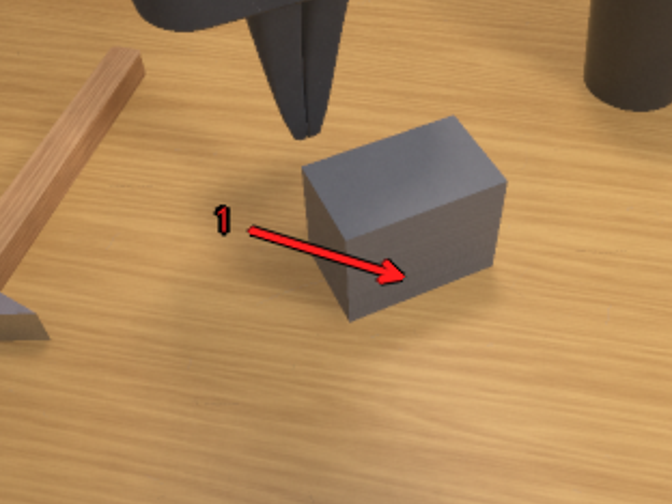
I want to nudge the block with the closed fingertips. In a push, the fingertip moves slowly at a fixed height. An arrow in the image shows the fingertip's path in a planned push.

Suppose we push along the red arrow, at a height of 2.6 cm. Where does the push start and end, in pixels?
From [252, 230] to [399, 276]

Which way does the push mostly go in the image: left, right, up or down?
right

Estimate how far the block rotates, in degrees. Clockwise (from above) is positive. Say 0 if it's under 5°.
-28
